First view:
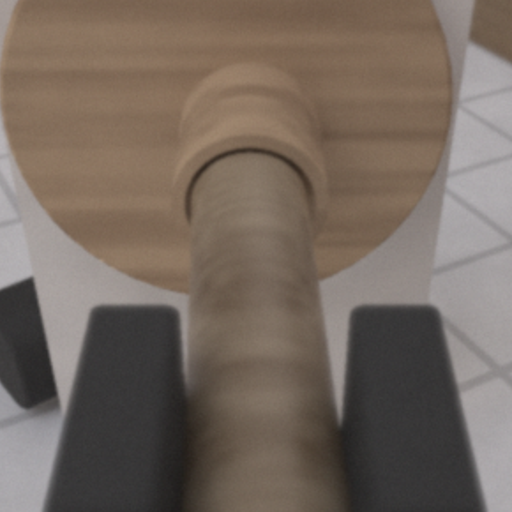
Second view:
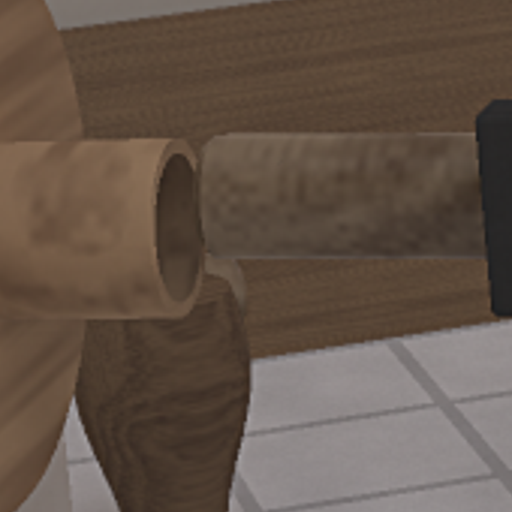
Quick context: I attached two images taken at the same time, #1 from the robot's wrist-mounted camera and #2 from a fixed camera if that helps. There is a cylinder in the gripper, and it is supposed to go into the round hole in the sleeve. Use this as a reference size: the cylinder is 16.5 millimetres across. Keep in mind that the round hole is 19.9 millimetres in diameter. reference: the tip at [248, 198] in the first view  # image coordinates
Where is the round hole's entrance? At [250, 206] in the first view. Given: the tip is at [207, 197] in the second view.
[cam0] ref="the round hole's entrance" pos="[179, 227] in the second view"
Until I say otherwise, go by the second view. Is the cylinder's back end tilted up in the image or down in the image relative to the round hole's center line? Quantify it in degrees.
Down, 1.0 degrees
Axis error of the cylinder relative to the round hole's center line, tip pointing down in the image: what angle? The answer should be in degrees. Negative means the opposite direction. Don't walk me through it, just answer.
-1.0
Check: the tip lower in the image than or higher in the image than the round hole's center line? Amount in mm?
Higher, 4.0 mm
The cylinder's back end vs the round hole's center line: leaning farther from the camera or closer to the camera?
Farther
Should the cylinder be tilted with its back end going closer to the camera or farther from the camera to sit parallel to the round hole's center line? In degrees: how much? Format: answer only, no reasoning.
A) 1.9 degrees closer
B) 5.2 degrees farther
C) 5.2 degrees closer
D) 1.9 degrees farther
A
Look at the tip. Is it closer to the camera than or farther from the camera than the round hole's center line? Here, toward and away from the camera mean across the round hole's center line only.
Closer
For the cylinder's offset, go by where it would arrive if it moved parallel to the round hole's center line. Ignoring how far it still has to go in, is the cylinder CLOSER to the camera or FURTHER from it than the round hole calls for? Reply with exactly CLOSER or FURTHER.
CLOSER
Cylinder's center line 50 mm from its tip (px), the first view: [264, 467]
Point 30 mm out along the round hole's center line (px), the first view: [251, 334]
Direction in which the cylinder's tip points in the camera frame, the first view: [-0.04, -0.67, 0.74]
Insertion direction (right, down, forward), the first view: [-0.02, -0.65, 0.76]
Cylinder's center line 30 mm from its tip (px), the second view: [426, 196]
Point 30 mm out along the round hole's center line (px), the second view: [394, 223]
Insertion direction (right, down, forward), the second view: [-0.96, 0.06, 0.27]
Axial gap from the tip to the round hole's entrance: 4.5 mm
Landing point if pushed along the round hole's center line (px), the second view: [175, 197]
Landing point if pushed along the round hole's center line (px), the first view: [248, 182]
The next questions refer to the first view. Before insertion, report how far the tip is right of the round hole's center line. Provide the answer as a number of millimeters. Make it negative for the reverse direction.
-0.2
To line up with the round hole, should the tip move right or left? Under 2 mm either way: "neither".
neither
